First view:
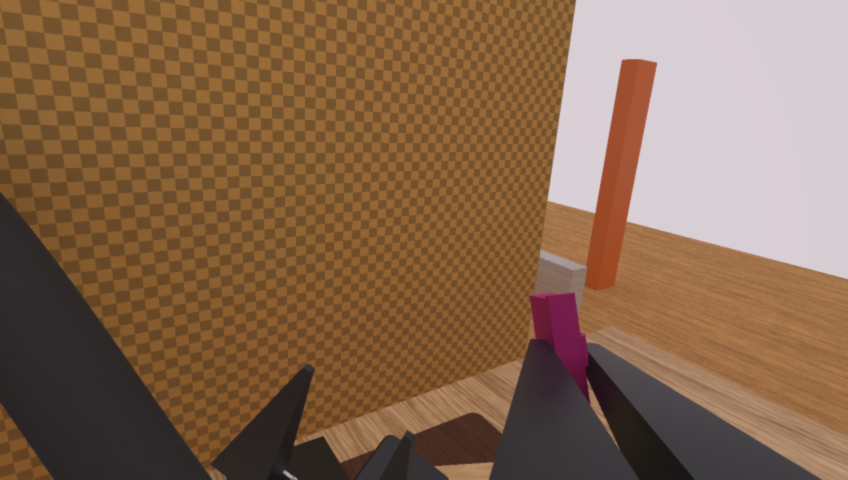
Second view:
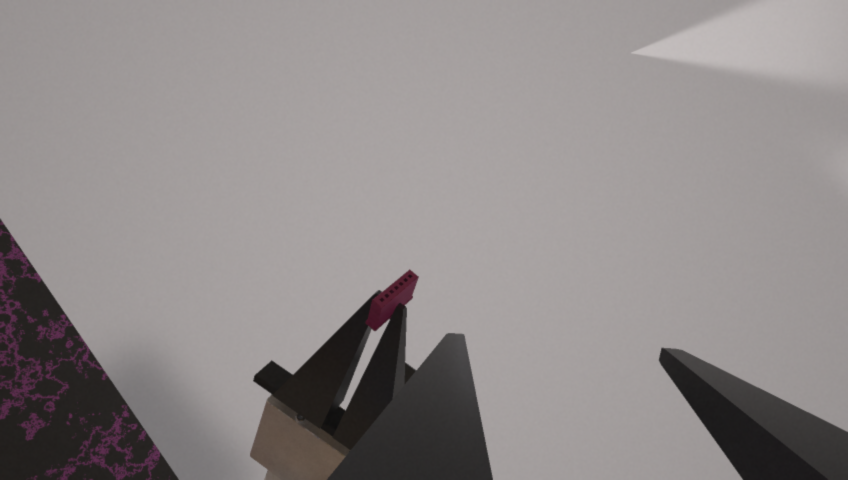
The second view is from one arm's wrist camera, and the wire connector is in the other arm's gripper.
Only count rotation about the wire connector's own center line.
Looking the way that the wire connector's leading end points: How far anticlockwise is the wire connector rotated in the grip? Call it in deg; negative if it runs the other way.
+10.8
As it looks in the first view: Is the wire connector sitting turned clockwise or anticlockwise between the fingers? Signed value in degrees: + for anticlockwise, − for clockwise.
+10.8
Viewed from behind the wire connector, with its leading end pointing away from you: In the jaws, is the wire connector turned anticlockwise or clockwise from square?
anticlockwise
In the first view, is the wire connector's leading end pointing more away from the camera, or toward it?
away
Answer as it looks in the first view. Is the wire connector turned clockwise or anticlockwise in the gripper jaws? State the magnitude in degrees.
anticlockwise, 10.8°
